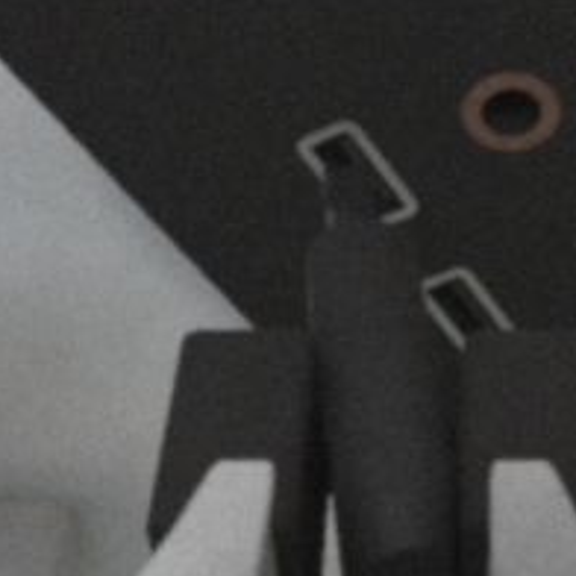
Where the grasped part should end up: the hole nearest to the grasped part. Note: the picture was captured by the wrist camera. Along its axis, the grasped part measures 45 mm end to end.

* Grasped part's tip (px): [348, 213]
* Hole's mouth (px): [359, 177]
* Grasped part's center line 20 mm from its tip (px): [372, 357]
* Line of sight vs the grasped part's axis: 39 deg
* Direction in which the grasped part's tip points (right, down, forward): [-0.16, -0.62, 0.77]
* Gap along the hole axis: 1.12 cm
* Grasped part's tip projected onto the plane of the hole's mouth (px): [354, 139]
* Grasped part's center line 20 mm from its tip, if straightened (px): [336, 370]

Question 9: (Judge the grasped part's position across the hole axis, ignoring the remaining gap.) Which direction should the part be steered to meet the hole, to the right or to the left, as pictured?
It should be steered to the right.

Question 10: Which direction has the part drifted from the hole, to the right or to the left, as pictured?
It has drifted to the left.

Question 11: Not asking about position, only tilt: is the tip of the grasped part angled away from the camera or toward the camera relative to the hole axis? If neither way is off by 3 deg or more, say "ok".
Away

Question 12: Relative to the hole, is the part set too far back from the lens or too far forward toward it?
Too far forward toward the lens, 5.1 mm.

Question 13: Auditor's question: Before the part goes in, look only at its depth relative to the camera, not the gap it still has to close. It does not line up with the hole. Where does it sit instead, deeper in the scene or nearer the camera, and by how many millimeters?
Nearer the camera, 5.1 mm

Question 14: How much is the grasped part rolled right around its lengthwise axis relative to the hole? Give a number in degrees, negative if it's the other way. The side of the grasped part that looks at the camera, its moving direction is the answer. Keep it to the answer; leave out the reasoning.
+29

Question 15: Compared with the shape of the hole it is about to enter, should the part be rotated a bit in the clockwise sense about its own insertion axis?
No

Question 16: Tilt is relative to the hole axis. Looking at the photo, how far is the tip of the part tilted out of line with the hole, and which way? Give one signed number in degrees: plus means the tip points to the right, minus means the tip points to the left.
-9°
